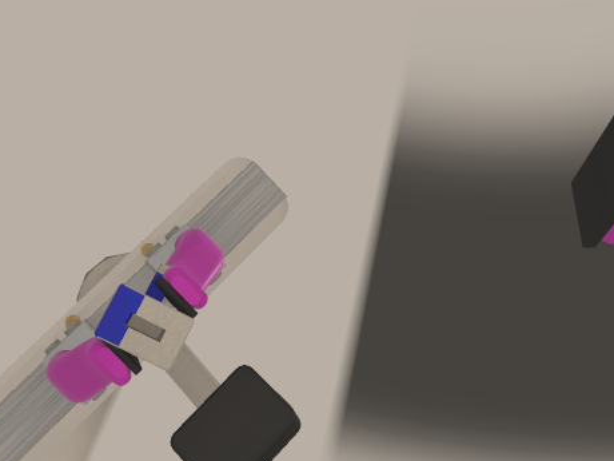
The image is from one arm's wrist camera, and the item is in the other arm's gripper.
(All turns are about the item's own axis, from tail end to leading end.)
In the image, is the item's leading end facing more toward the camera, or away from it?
Toward
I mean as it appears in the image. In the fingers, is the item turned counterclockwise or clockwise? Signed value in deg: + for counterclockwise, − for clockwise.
18
